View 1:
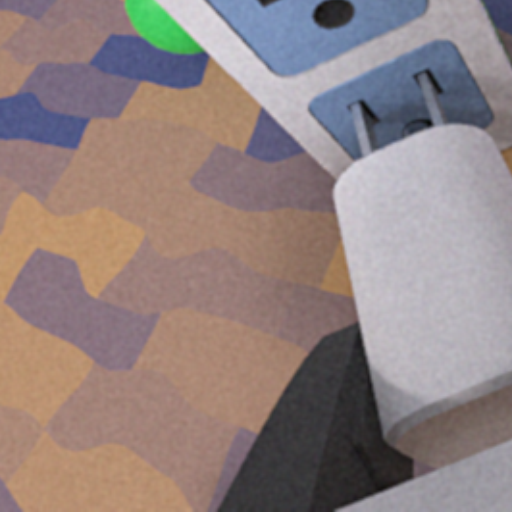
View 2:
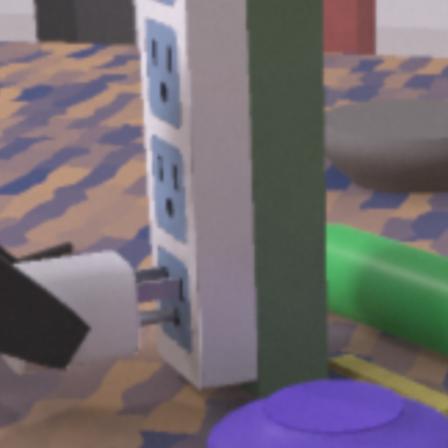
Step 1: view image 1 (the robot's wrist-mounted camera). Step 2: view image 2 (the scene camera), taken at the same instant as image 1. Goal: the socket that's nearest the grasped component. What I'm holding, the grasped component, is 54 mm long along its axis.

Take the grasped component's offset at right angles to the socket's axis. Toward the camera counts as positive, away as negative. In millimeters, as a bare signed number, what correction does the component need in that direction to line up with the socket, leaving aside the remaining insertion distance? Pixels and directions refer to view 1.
-0.9
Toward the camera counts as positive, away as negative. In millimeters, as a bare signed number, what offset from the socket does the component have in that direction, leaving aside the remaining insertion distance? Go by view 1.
0.9
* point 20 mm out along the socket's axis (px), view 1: [436, 206]
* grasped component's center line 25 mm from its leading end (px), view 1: [441, 232]
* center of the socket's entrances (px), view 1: [407, 113]
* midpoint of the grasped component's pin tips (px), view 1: [403, 112]
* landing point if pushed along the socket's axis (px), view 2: [174, 296]
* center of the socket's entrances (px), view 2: [174, 299]
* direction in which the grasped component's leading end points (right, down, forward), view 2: [0.88, -0.19, 0.43]
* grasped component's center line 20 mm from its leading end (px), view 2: [113, 305]
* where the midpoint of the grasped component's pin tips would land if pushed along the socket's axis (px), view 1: [403, 111]
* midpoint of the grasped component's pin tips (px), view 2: [173, 296]
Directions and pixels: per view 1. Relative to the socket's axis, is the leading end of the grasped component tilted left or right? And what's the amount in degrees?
0.0°
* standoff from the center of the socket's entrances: 0.1 mm
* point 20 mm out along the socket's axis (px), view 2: [114, 308]
